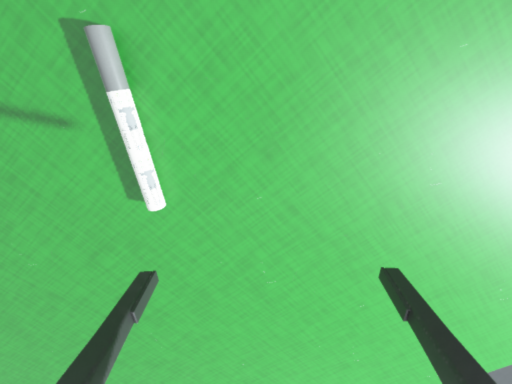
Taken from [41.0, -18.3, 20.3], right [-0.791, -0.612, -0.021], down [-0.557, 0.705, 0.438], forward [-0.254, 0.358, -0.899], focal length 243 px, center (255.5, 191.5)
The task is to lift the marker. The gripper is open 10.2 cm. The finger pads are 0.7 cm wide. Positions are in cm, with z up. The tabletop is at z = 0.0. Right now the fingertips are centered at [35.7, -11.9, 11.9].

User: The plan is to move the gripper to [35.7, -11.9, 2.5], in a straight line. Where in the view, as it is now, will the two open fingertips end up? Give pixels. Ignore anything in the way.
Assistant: [201, 189] and [328, 186]

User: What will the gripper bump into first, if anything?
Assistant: Nothing
